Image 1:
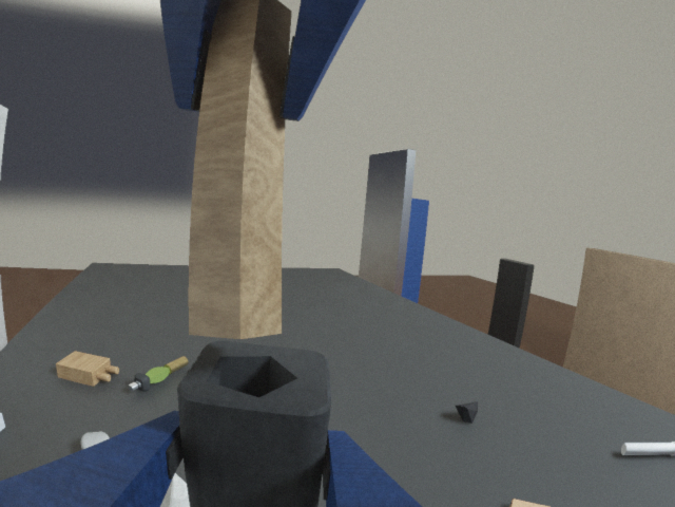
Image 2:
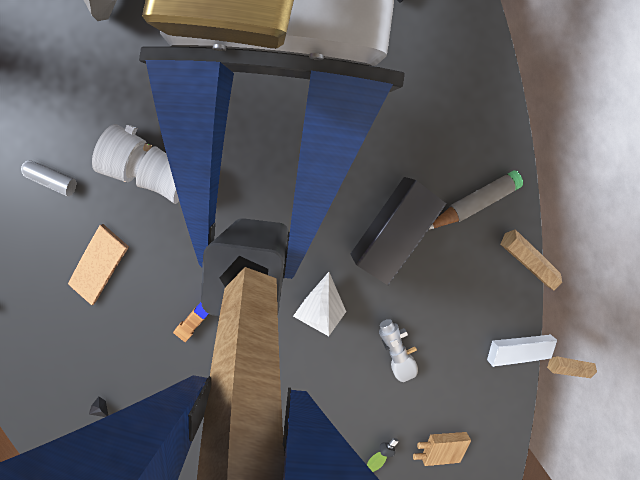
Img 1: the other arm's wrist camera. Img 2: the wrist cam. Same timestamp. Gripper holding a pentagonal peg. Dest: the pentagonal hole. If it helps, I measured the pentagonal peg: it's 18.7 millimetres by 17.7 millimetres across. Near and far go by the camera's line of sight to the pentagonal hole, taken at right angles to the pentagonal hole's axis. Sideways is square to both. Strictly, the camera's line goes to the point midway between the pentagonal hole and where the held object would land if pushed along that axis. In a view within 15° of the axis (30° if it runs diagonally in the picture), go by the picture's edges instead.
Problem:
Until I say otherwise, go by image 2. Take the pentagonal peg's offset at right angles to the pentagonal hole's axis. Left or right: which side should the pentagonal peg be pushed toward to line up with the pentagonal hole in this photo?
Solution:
left
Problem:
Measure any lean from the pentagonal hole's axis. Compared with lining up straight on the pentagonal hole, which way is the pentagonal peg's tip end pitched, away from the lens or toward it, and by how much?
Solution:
Toward the lens, 12°
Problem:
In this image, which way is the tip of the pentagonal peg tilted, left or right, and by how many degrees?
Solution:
Left, 9 degrees
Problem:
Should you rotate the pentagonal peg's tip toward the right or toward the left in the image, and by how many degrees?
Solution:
Toward the right, 9°
